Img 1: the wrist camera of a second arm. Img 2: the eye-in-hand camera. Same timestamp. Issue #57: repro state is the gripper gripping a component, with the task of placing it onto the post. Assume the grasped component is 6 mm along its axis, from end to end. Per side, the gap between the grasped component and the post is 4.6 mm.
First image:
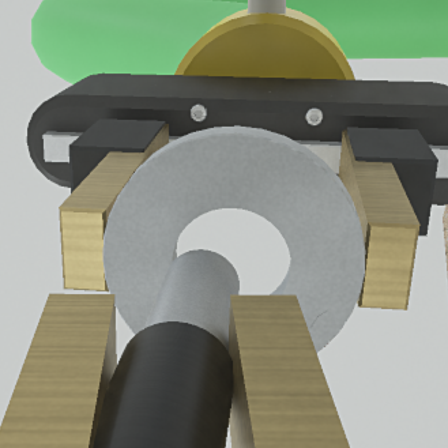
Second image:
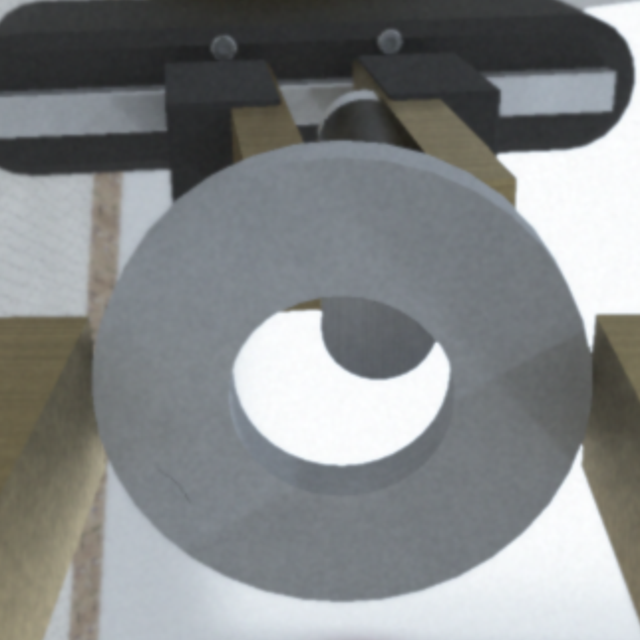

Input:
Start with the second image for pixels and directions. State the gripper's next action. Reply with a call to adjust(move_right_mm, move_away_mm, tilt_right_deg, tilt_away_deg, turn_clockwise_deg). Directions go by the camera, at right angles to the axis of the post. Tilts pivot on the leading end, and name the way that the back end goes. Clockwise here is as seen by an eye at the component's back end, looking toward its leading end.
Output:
adjust(4.4, 0.0, 0, 0, 0)
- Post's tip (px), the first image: [201, 285]
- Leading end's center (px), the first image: [230, 265]
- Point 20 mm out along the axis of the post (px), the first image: [212, 247]
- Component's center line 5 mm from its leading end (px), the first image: [232, 256]
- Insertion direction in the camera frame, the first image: [-0.14, 0.42, -0.90]
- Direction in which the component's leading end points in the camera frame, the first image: [-0.14, 0.42, -0.90]
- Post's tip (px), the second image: [379, 327]
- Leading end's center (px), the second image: [341, 371]
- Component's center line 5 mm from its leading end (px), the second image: [341, 393]
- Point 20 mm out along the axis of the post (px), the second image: [386, 410]
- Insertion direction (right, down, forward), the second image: [0.02, -0.41, 0.91]
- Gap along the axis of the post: 10.9 mm
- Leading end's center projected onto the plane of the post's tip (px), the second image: [340, 329]
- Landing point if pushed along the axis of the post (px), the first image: [226, 287]
